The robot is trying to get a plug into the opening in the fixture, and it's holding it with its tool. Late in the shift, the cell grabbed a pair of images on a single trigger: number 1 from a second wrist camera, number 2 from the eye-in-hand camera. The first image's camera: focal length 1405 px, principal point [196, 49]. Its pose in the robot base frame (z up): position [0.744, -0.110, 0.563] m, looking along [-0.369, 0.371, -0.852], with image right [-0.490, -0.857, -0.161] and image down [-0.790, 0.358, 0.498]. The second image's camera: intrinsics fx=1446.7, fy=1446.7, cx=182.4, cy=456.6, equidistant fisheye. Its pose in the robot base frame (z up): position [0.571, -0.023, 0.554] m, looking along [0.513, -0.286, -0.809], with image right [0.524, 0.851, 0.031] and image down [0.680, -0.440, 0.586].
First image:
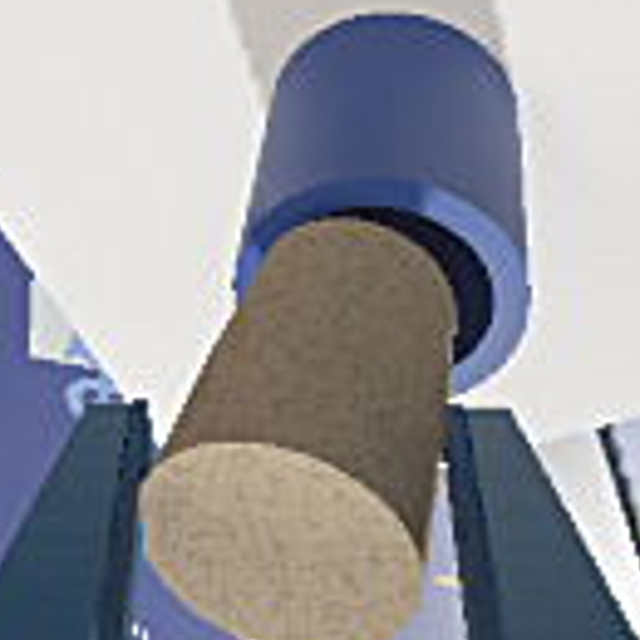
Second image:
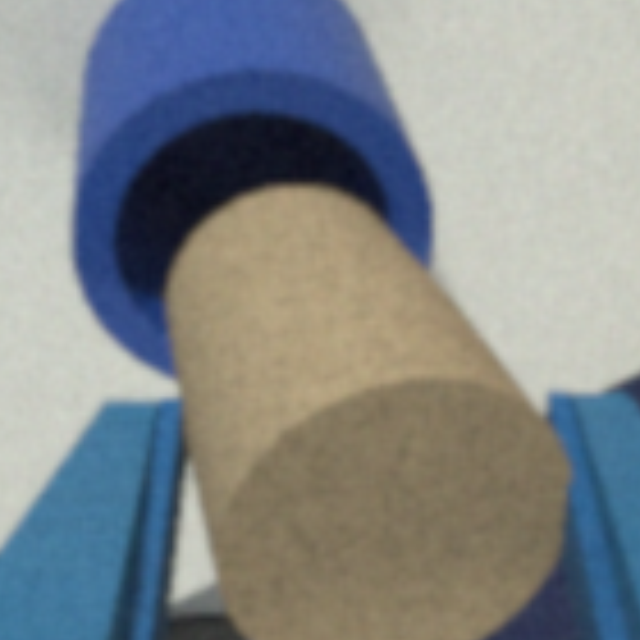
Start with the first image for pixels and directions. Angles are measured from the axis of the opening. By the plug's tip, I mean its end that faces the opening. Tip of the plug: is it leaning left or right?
Right.

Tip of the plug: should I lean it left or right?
Left.

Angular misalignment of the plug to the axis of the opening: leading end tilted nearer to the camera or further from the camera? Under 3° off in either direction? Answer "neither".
neither

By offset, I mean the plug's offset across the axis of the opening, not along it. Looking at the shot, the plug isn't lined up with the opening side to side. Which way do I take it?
Right

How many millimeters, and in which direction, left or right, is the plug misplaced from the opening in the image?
3.0 mm, left

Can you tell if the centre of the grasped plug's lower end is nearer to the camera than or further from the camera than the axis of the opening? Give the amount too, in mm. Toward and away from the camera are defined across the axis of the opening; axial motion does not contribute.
4.0 mm nearer
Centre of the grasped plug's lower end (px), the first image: [355, 299]
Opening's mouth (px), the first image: [378, 298]
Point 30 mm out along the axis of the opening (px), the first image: [365, 469]
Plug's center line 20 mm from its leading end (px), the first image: [320, 409]
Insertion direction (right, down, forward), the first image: [0.16, -0.50, 0.85]
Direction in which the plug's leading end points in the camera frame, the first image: [0.30, -0.49, 0.82]
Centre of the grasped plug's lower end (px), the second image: [286, 297]
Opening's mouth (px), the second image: [254, 240]
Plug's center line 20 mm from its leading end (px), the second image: [334, 399]
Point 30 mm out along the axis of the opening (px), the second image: [278, 396]
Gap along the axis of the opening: 5.5 mm
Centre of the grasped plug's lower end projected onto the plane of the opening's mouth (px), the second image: [281, 272]
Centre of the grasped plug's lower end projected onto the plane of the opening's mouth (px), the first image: [358, 272]
